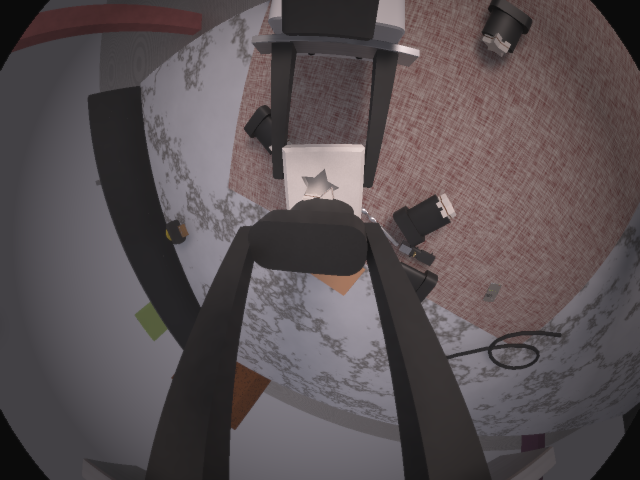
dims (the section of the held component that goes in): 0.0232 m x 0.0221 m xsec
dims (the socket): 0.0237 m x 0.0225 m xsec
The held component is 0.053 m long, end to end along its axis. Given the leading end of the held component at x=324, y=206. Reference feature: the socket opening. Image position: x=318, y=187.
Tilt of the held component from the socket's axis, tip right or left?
right

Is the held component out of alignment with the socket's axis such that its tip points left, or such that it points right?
right

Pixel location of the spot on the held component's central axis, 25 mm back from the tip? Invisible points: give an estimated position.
x=318, y=221

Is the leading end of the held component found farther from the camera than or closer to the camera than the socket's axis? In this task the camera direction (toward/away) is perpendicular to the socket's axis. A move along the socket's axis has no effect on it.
farther

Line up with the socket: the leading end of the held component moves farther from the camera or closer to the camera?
closer

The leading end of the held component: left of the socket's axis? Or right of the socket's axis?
right

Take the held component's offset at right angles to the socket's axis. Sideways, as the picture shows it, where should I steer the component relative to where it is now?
Further left

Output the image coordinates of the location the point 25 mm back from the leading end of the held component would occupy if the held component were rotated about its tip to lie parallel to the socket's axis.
x=323, y=229

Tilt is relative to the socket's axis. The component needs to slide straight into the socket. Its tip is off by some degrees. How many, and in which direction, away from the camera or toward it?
8 degrees, away from the camera.

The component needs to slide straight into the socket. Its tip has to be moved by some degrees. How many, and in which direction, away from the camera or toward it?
8 degrees, toward the camera.

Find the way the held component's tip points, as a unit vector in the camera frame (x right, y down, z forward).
[0.14, -0.39, 0.91]

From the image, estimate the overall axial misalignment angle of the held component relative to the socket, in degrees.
10
